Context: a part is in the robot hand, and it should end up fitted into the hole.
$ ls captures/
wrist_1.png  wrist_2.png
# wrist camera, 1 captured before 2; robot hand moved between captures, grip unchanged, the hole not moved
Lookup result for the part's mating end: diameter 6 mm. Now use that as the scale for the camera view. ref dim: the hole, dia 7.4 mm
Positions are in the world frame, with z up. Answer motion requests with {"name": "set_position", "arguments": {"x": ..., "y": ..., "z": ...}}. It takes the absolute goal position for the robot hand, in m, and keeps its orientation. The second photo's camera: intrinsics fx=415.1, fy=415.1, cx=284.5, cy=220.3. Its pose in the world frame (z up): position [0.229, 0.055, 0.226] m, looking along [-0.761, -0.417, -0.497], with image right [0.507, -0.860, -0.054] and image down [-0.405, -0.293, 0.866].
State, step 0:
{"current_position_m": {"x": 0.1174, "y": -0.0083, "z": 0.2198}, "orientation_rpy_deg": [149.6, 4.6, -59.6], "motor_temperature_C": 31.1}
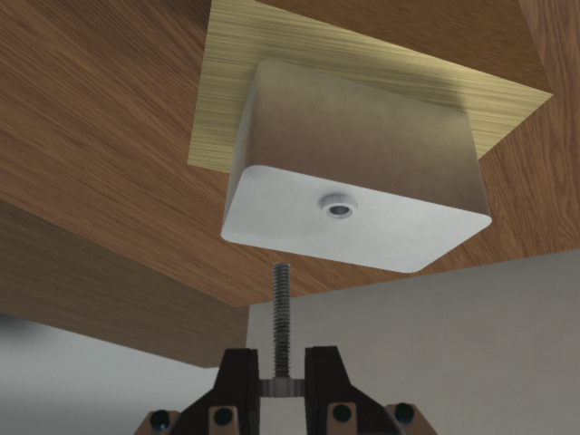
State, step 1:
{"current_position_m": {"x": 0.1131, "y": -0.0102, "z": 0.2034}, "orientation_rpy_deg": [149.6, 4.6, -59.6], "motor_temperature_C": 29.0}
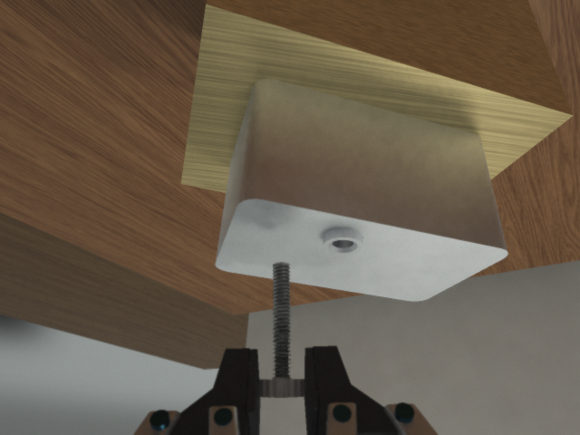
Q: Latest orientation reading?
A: [149.6, 4.6, -59.6]
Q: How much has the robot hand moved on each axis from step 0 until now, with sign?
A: {"x": -0.0043, "y": -0.0019, "z": -0.0164}
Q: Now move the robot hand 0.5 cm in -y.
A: {"name": "set_position", "arguments": {"x": 0.1131, "y": -0.0152, "z": 0.2034}}
